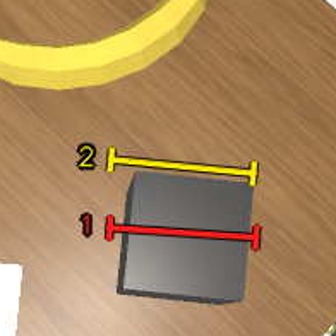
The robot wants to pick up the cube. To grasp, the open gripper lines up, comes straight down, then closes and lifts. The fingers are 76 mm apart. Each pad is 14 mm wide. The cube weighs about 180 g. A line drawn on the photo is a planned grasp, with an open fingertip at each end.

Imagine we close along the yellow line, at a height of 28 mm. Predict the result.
It's held firmly, and lifts cleanly.
